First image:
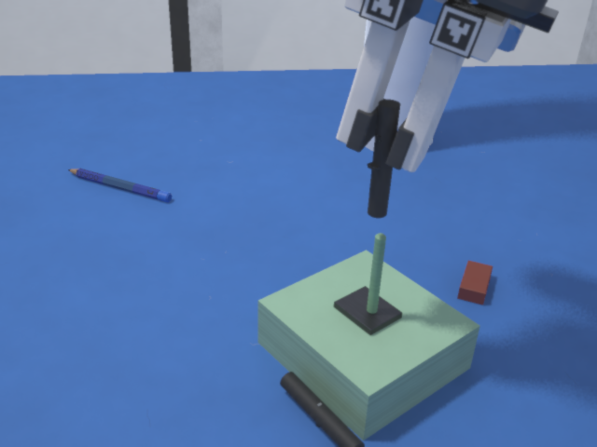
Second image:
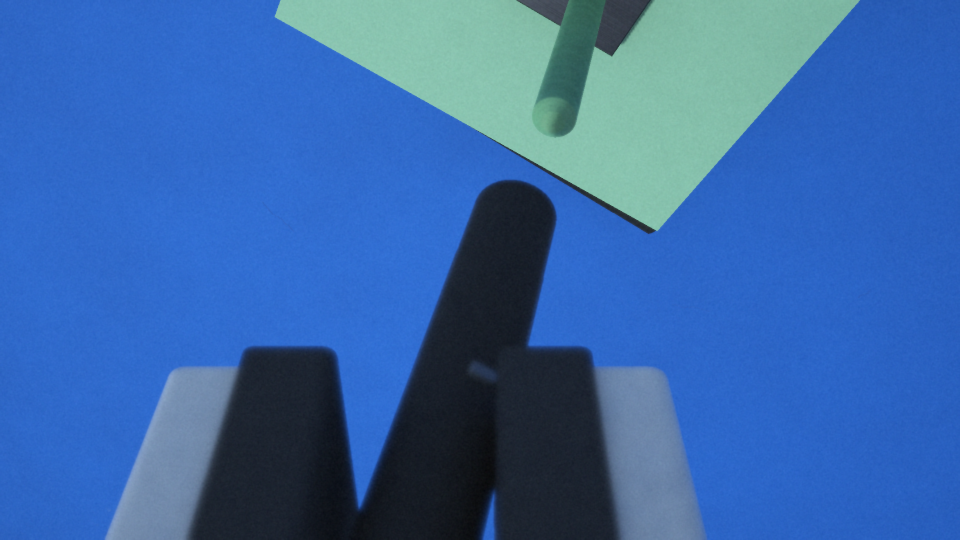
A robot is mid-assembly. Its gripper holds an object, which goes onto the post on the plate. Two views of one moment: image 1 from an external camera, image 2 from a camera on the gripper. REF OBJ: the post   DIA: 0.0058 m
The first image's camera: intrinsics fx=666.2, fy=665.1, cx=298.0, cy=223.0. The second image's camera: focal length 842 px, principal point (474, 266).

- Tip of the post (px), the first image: (380, 234)
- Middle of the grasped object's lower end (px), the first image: (377, 213)
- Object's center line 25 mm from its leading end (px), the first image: (382, 168)
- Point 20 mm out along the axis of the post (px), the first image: (384, 201)
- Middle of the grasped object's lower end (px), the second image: (515, 213)
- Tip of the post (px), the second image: (552, 122)
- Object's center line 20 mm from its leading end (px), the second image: (480, 328)
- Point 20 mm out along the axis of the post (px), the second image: (526, 212)
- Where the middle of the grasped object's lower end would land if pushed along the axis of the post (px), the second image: (534, 149)
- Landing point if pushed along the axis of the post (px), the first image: (374, 237)
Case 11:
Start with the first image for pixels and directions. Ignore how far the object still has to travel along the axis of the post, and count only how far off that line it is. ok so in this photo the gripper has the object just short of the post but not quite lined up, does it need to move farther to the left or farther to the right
farther to the right
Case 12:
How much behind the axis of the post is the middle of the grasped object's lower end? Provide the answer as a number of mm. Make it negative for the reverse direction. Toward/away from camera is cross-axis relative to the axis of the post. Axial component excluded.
-3.6
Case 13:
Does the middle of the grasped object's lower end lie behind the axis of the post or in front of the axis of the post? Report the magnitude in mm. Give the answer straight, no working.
3.6 mm in front
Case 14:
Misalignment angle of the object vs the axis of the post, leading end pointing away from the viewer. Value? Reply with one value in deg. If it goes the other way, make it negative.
0
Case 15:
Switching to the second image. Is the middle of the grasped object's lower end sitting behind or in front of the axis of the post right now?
Behind
